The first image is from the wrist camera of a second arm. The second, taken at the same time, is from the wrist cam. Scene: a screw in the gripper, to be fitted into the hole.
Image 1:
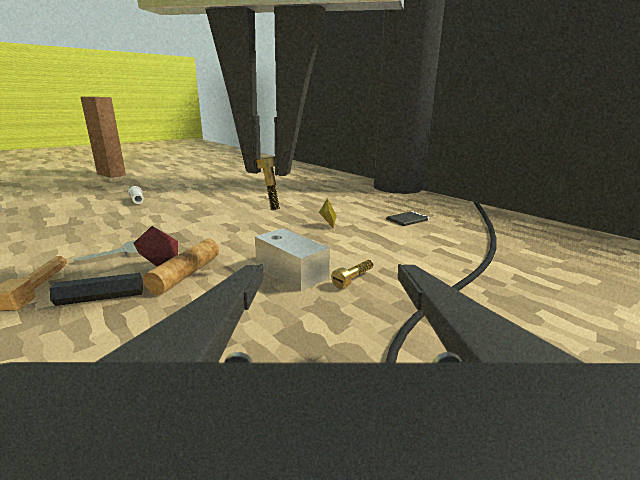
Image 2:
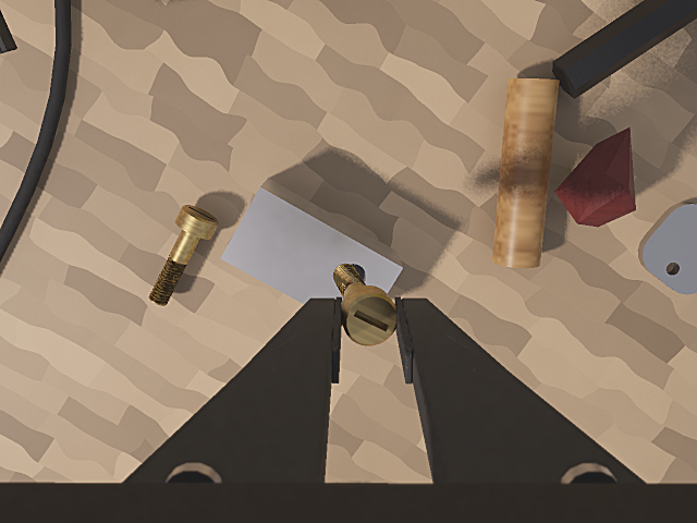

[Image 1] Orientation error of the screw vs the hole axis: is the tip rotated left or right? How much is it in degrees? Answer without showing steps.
right, 8 degrees

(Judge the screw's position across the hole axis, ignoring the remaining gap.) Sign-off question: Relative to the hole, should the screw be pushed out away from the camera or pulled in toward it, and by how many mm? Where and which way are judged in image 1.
Out away from the camera, 6.3 mm

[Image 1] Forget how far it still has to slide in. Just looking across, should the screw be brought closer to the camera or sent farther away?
farther away

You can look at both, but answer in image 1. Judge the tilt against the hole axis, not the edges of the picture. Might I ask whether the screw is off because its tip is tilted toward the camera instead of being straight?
Yes

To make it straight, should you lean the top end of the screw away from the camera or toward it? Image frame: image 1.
toward
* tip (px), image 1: [275, 209]
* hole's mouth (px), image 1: [276, 237]
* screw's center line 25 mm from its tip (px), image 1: [267, 166]
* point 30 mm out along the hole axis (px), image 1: [274, 190]
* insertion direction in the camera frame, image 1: [-0.02, 0.93, 0.37]
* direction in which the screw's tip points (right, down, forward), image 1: [0.14, 0.95, 0.27]
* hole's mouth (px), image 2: [353, 276]
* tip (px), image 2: [344, 274]
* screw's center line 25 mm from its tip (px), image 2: [366, 312]
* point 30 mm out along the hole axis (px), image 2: [355, 310]
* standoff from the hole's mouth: 20.2 mm
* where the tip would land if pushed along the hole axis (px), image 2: [344, 255]
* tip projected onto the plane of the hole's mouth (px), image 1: [276, 241]
